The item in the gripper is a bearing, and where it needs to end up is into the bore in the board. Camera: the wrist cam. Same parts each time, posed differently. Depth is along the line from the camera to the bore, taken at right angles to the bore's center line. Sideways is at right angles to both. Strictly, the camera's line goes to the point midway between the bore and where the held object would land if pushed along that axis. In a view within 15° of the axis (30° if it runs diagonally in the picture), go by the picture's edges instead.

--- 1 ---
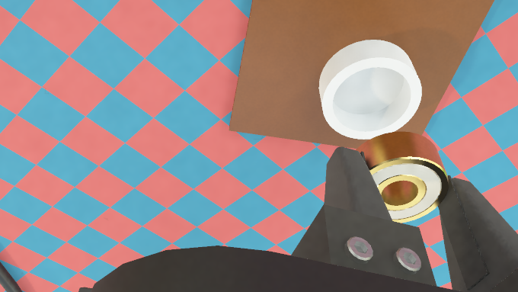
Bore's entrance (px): [371, 101]

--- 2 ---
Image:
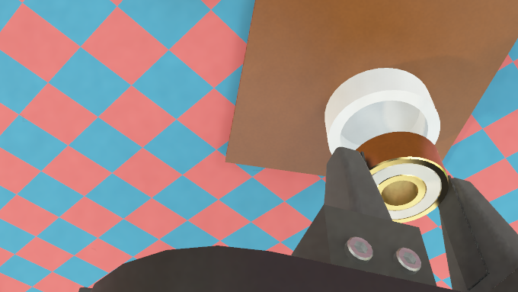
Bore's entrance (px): [383, 136]

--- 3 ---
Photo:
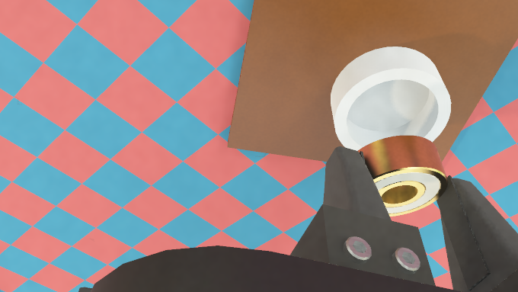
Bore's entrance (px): [391, 118]

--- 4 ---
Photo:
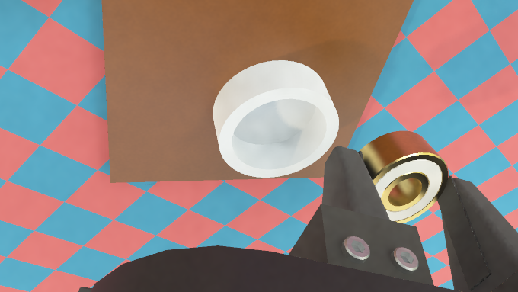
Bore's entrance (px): [279, 136]
